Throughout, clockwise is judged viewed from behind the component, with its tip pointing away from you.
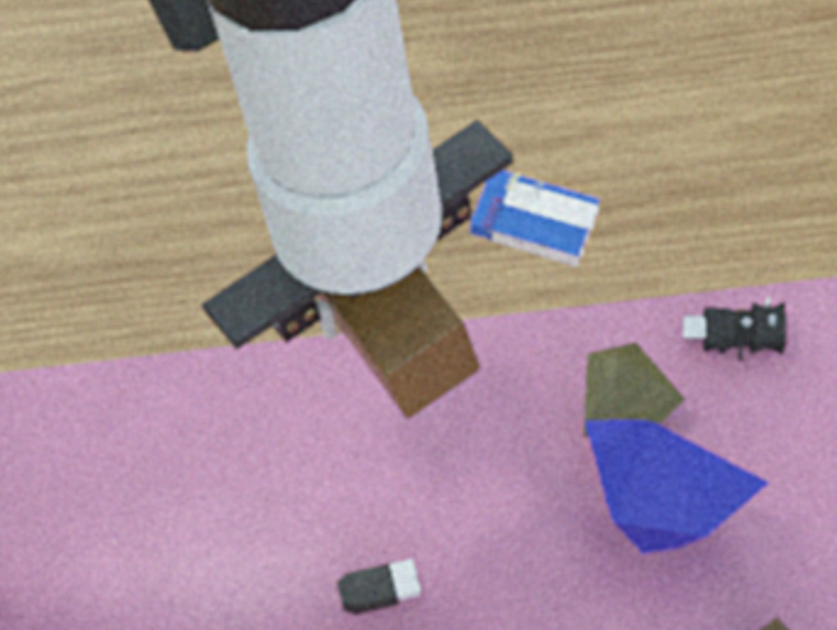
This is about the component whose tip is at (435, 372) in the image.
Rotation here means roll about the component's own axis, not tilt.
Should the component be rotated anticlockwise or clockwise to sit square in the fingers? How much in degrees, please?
Anticlockwise, 7°

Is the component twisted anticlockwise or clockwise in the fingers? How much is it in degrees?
Clockwise, 7°
